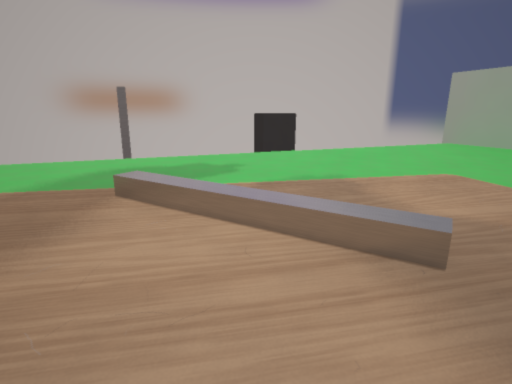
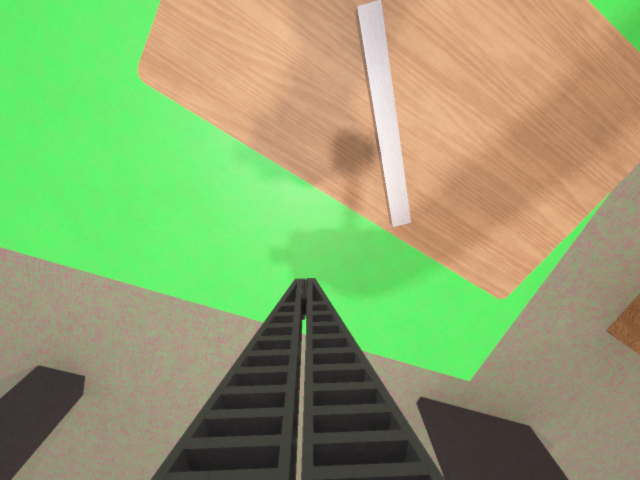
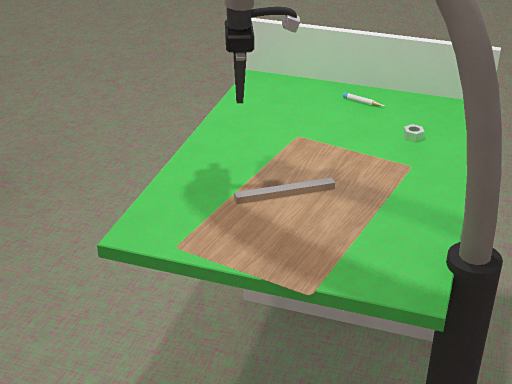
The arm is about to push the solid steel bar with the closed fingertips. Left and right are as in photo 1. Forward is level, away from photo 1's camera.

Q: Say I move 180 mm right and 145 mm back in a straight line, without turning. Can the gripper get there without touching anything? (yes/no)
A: yes
